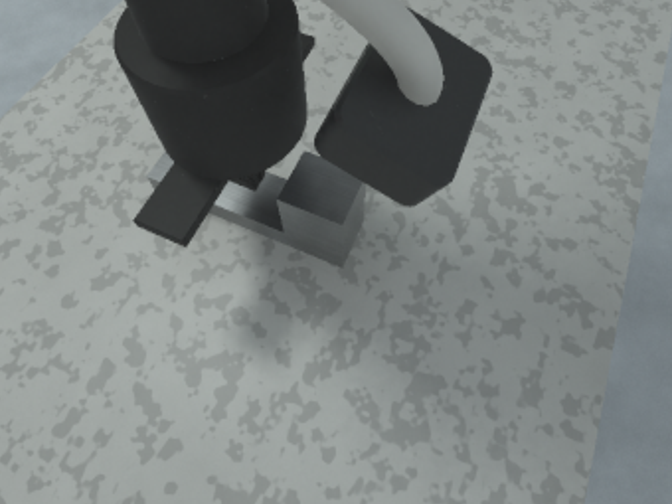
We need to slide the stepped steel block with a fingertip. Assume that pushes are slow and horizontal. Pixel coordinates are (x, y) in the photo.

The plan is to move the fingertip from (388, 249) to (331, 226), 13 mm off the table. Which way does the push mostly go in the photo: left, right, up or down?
left

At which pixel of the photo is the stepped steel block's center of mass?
(279, 201)

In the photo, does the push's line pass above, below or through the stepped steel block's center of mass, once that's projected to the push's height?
Through it

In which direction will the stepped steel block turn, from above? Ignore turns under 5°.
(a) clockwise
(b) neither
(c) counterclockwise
b
